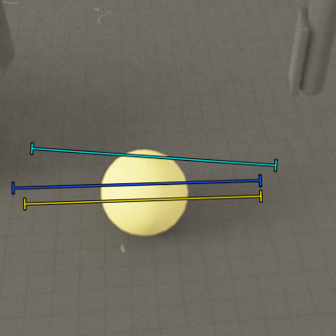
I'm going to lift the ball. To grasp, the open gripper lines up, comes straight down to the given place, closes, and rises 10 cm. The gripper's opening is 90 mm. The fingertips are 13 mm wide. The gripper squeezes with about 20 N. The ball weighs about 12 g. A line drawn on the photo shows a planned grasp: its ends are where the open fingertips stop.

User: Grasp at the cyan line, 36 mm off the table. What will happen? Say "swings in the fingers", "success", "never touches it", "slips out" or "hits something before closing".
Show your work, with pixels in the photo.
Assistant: Open fingertips: (32, 148) and (275, 165)
Way in: clear.
Between the pads: nothing. They close 3 mm short of it.
Answer: never touches it
